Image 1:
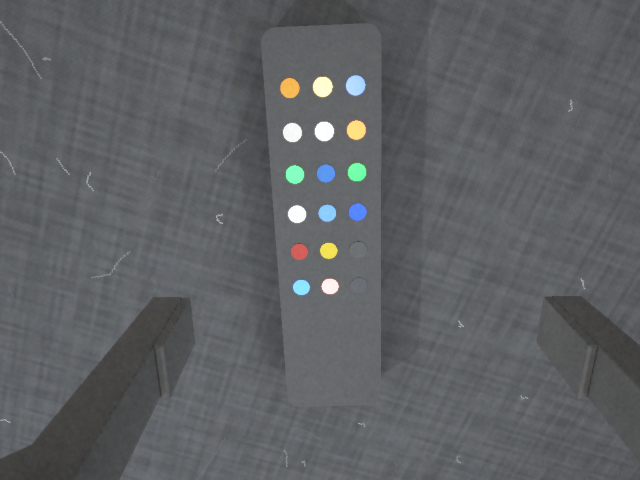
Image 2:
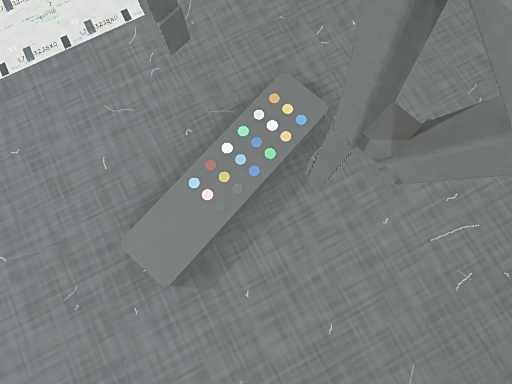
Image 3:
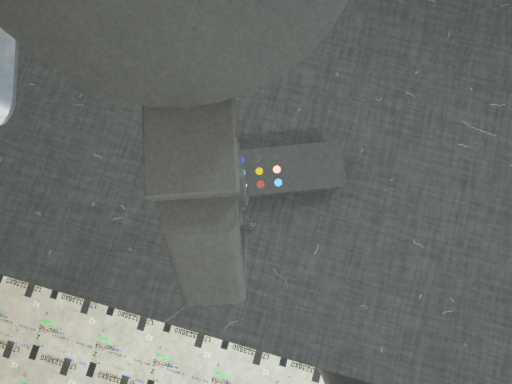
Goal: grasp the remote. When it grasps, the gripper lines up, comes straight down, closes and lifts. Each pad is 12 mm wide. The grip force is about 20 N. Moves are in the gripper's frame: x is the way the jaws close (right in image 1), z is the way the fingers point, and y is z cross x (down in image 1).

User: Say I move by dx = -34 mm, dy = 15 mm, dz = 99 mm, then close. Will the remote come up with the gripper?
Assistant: No

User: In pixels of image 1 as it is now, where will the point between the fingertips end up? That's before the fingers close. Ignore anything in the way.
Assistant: (267, 237)

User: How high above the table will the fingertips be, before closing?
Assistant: 8 mm
